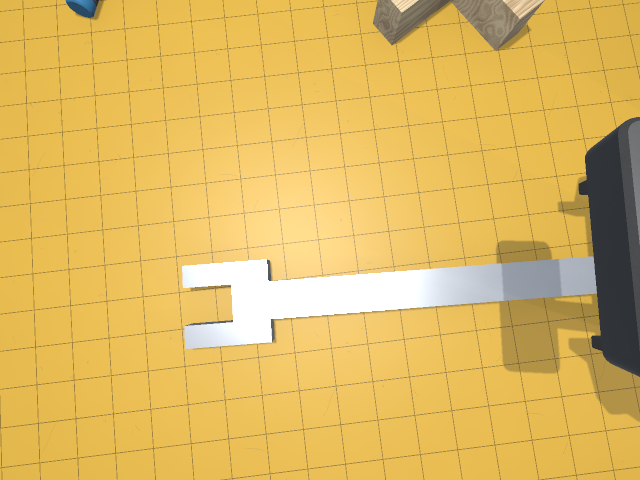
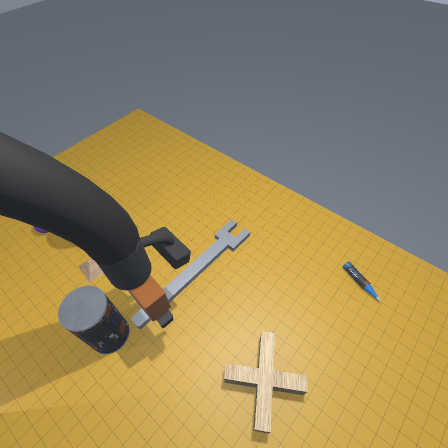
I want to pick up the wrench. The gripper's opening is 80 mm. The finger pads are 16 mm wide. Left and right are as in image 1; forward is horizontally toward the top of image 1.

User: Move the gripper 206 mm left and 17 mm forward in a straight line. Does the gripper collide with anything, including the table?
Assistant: No.
